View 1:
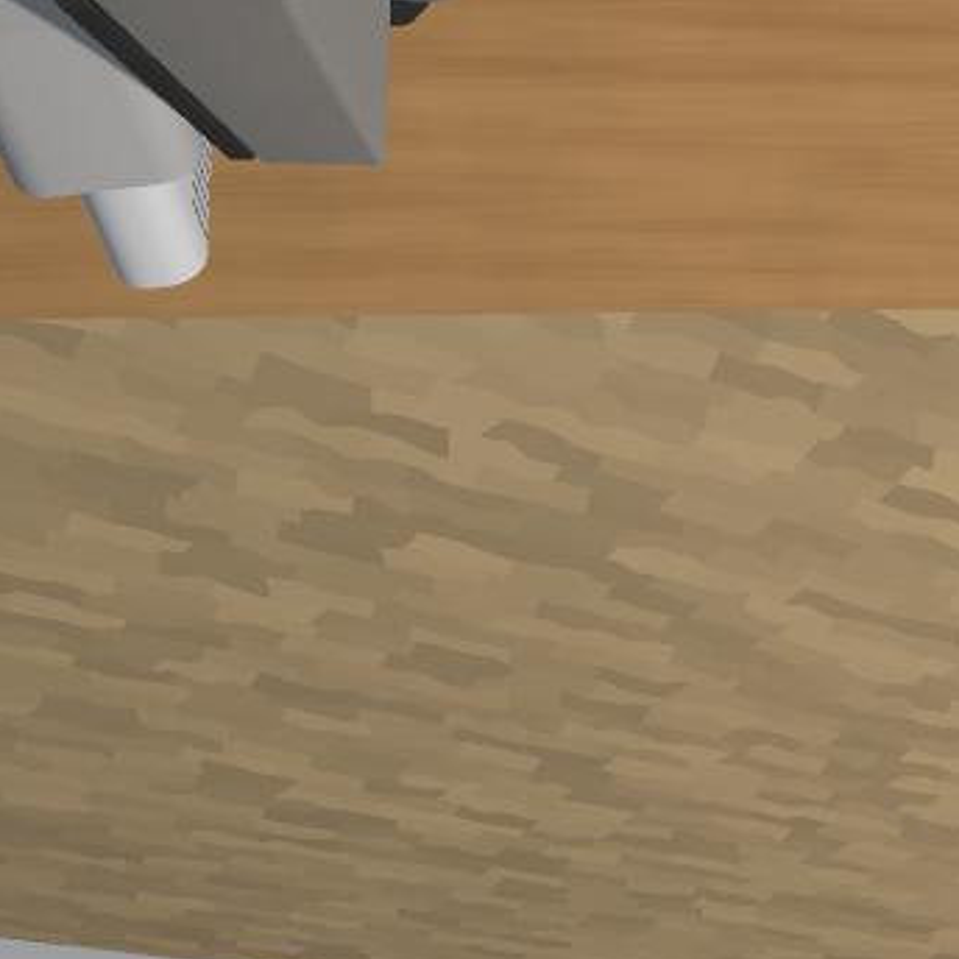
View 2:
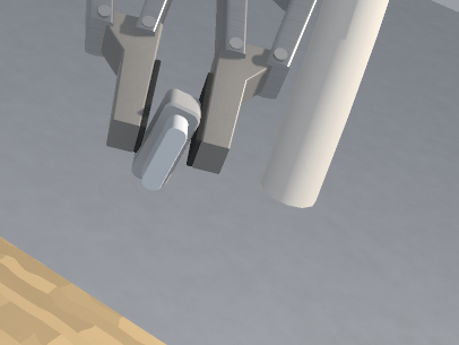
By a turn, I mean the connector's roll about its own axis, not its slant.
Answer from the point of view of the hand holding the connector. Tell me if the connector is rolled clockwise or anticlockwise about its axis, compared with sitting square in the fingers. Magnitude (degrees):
12.9° anticlockwise
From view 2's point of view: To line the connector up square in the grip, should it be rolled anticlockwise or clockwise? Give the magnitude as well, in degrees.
12.9° anticlockwise
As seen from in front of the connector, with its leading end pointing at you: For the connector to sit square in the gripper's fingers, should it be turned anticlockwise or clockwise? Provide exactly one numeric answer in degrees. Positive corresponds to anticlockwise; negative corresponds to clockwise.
+12.9
